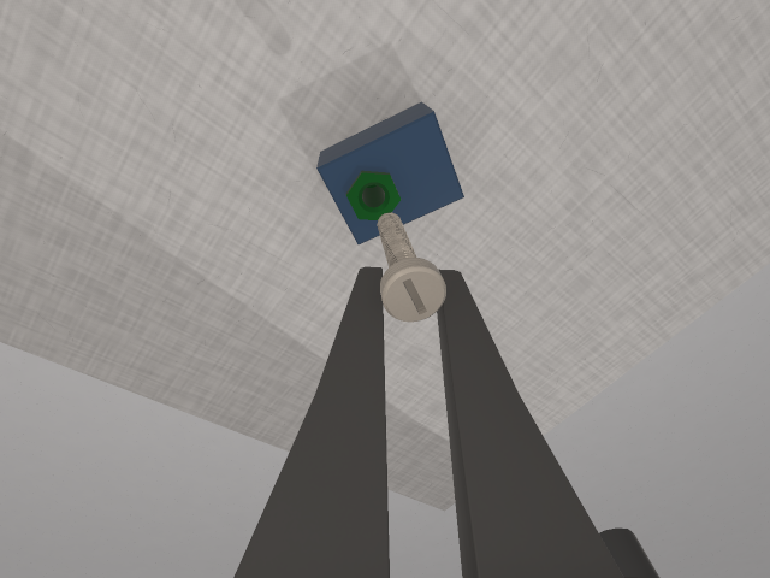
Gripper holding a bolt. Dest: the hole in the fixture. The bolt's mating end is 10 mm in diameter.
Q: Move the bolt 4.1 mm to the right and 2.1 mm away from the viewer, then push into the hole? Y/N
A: No. That move goes the wrong way. Swing the bolt's tail end 2° to the left, pivoting on its tip. Shift the bolt 4.1 mm to the left and 2.1 mm away from the viewer. Then push it straight in.

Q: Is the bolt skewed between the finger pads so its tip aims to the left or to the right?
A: left
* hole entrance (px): [373, 197]
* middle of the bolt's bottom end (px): [389, 223]
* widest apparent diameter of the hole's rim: 23 px
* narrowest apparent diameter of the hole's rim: 22 px
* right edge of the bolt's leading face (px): [400, 220]
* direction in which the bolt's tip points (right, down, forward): [-0.14, -0.52, 0.85]
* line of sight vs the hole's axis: 19°
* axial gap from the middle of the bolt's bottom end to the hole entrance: 41.0 mm
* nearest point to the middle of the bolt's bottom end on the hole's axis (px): [380, 230]
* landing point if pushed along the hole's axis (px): [381, 191]
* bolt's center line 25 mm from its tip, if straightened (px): [395, 250]
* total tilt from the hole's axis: 2°
